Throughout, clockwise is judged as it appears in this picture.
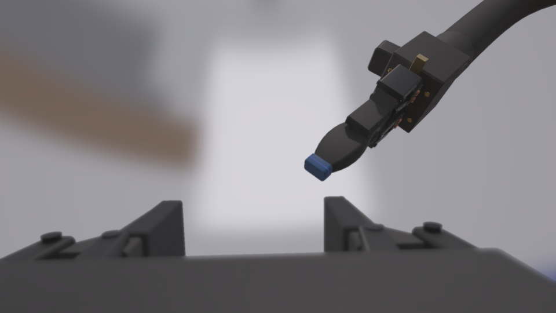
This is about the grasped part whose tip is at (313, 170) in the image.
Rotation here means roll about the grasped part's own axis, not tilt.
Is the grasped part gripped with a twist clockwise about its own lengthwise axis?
No
